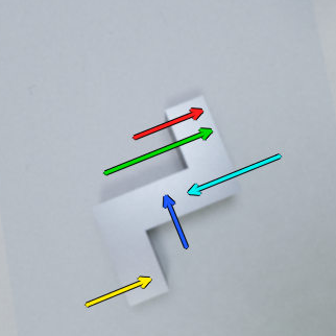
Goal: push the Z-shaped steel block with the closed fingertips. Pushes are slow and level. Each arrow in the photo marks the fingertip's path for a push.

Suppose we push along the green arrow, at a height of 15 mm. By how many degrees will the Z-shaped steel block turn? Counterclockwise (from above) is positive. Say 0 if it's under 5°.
-21
